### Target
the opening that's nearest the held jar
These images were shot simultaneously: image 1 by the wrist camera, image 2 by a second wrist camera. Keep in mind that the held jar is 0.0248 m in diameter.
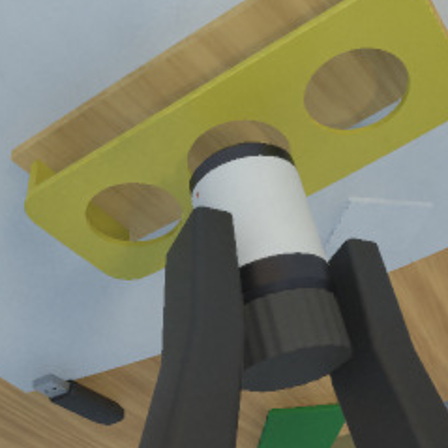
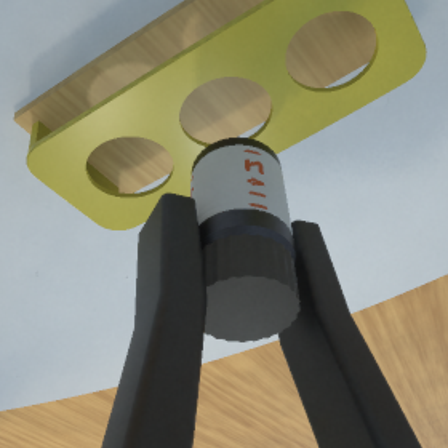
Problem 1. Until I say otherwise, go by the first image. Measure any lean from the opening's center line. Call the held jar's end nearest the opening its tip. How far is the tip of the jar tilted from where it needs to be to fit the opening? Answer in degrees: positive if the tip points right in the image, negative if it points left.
-5°
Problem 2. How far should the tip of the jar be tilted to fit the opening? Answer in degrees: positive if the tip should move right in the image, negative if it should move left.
+5°
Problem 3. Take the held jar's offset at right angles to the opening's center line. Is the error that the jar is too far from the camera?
No
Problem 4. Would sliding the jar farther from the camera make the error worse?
No
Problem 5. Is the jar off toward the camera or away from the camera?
toward the camera
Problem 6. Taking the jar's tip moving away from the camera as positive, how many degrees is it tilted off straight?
-9°
